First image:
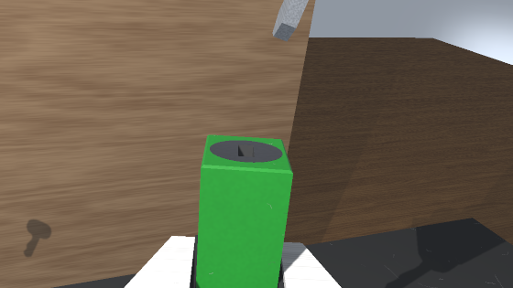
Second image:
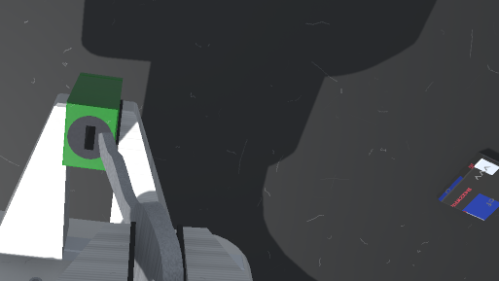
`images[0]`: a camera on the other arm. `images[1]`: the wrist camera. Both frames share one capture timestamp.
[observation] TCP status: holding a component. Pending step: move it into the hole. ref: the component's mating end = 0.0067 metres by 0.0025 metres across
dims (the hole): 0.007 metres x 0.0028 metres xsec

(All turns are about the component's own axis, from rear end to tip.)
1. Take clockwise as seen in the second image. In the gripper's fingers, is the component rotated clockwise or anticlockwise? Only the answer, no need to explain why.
clockwise
